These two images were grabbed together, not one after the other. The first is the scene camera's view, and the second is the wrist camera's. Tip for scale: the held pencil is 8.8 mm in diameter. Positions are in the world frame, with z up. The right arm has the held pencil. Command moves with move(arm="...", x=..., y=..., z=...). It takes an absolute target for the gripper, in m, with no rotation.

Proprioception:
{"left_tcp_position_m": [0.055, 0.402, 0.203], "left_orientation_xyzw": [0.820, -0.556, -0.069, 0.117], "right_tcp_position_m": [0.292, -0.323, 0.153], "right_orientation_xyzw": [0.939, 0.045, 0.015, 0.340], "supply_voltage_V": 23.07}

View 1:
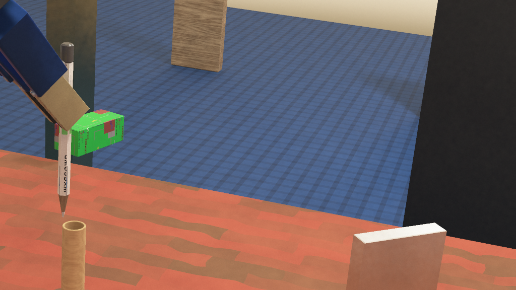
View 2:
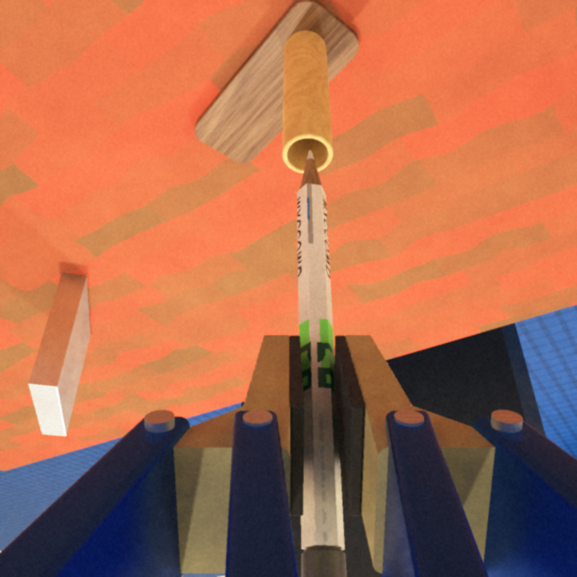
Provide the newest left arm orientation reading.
[0.820, -0.556, -0.069, 0.117]

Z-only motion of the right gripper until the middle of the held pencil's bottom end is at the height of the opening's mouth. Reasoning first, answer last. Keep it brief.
Now at [0.292, -0.323, 0.153]
Move by [0.000, 0.000, -0.009]
x: 0.292 + 0.000 = 0.292
y: -0.323 + 0.000 = -0.323
z: 0.153 - 0.009 = 0.144
=> move(arm="right", x=0.292, y=-0.323, z=0.144)

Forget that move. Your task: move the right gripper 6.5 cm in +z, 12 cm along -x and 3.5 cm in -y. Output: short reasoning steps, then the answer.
Now at [0.292, -0.323, 0.153]
Move by [-0.120, -0.035, 0.065]
x: 0.292 - 0.120 = 0.172
y: -0.323 - 0.035 = -0.358
z: 0.153 + 0.065 = 0.218
=> move(arm="right", x=0.172, y=-0.358, z=0.218)
